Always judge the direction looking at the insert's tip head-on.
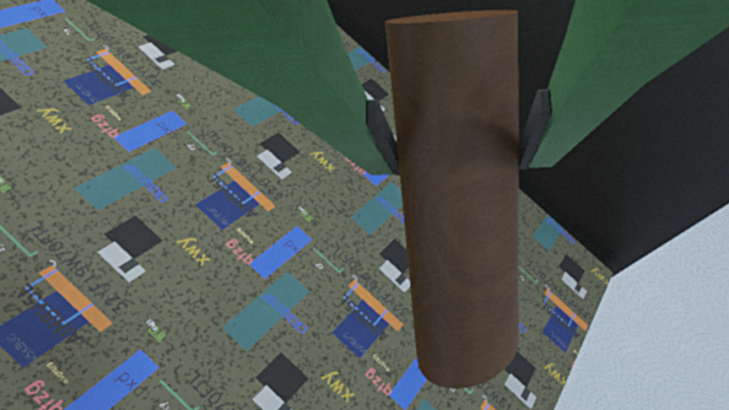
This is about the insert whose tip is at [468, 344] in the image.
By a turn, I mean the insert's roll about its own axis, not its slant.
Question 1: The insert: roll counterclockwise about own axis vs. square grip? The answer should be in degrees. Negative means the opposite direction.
26
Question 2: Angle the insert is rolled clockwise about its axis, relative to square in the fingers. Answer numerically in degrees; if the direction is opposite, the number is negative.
-26
